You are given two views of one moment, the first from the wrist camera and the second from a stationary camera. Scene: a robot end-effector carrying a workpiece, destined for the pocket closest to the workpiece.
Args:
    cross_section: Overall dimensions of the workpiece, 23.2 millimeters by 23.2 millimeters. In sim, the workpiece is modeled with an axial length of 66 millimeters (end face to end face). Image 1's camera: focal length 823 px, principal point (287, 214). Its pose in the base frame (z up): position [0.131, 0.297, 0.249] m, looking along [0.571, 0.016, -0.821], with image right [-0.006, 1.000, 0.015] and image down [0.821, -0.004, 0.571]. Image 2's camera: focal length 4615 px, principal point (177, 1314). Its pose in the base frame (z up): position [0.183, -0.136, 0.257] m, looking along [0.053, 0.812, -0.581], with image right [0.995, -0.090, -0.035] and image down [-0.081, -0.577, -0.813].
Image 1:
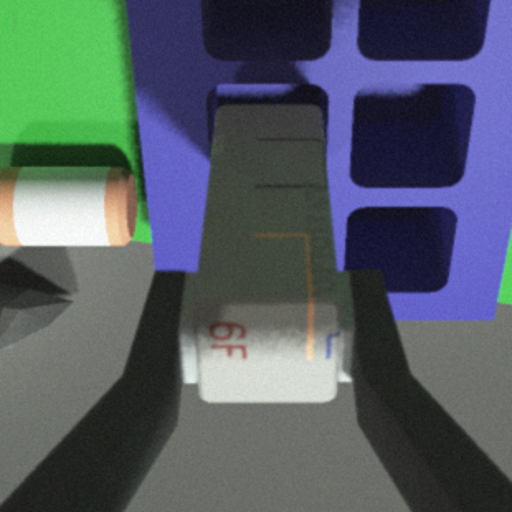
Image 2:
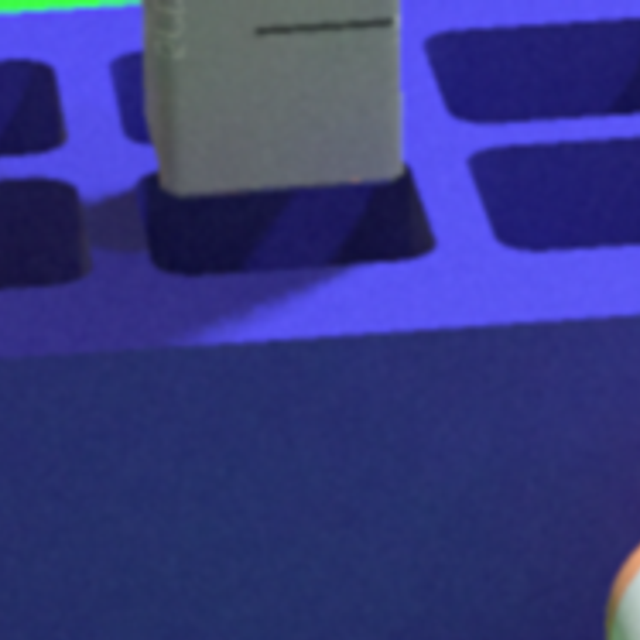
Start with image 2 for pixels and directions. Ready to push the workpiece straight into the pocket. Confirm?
Yes. It's lined up and straight, so guide it straight in.
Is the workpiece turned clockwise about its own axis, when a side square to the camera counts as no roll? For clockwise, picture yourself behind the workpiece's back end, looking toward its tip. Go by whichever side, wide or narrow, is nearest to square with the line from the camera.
No
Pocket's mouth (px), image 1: (268, 138)
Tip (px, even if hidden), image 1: (269, 149)
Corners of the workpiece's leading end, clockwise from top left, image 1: (219, 106), (318, 106), (315, 189), (223, 189)
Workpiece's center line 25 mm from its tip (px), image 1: (268, 211)
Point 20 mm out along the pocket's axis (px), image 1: (267, 184)
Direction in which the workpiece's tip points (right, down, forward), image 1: [-0.01, -0.57, 0.82]
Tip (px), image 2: (271, 147)
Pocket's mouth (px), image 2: (283, 213)
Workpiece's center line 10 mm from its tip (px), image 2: (269, 48)
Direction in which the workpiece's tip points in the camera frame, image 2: [0.04, 0.81, 0.58]
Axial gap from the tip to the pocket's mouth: 7 mm
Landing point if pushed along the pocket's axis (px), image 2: (273, 213)
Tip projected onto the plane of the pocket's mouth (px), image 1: (269, 134)
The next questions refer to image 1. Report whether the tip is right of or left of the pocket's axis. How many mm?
0 mm
